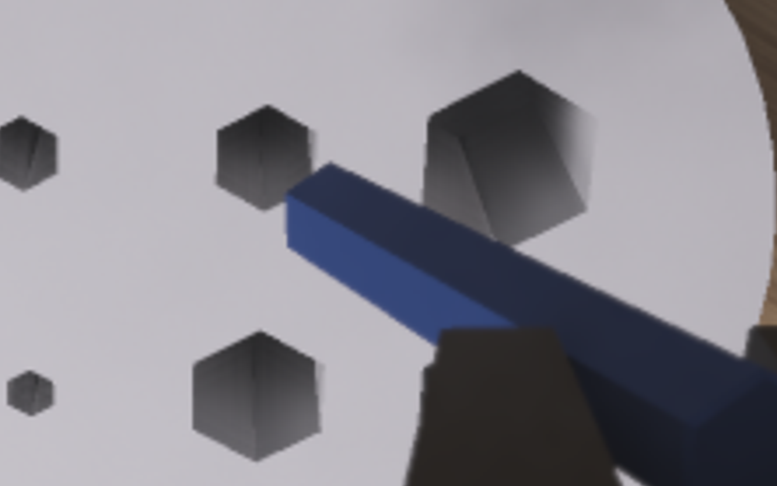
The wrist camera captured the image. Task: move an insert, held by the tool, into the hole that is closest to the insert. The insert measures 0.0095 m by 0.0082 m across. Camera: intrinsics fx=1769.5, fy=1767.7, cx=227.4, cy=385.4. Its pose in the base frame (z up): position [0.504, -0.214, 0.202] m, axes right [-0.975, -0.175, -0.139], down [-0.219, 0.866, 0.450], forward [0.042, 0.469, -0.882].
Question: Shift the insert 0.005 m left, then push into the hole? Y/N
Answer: No. Tilt the insert's back end 16° left and 10° away from the camera, pivoting on its tip. Roll it 2° clockwise, as seen from its back end. Then make that move, and push it straight in.
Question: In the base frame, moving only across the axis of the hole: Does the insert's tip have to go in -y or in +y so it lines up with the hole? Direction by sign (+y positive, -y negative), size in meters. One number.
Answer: 0.002
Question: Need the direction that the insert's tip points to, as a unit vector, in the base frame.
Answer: [0.34, 0.25, -0.91]
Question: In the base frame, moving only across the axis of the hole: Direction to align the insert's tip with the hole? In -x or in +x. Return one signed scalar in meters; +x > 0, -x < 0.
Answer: 0.005
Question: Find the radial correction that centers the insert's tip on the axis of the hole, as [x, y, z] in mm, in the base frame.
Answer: [4.9, 1.7, 0.7]
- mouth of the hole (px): (266, 159)
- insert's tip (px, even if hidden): (329, 214)
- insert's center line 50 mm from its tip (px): (581, 357)
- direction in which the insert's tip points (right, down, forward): [-0.25, -0.26, 0.93]
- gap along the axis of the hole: 0.016 m
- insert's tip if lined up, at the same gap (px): (270, 223)
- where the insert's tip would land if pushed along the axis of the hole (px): (320, 150)
